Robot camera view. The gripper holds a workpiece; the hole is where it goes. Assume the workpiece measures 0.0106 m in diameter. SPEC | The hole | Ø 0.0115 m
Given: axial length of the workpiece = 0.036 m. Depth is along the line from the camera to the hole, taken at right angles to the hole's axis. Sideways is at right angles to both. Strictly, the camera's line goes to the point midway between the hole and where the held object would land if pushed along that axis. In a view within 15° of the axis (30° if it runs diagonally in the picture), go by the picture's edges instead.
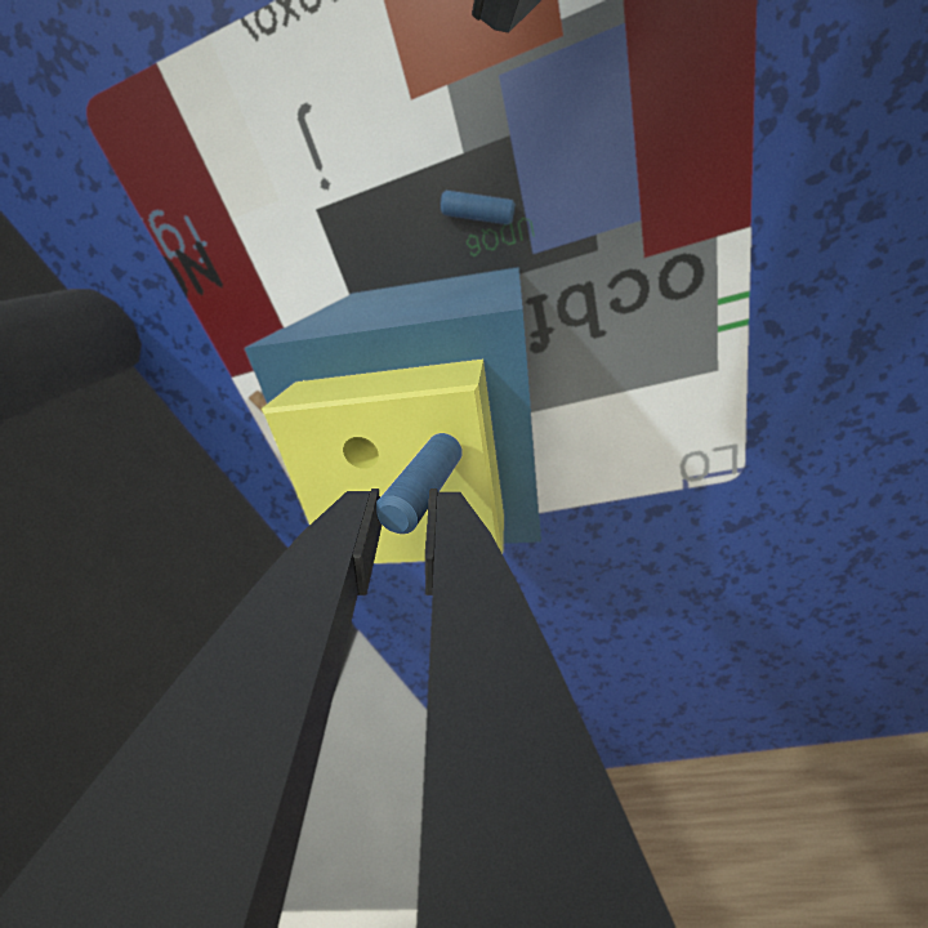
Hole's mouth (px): [360, 453]
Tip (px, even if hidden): [446, 447]
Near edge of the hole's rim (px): [366, 438]
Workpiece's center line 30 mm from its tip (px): [403, 504]
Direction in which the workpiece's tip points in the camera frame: [0.31, -0.47, 0.83]
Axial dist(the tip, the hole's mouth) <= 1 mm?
No
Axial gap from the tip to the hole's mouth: 4 mm
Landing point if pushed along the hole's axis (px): [448, 440]
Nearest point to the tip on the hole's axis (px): [356, 459]
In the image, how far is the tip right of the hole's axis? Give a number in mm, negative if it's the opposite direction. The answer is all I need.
+23
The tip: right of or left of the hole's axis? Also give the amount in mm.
Right, 23 mm
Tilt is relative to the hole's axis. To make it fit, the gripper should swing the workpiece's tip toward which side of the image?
Left
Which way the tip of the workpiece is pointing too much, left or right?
It points too much to the right.
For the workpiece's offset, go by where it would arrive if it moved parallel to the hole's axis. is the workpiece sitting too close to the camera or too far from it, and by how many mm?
too close to the camera, 17 mm
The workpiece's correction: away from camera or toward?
Away from the camera.
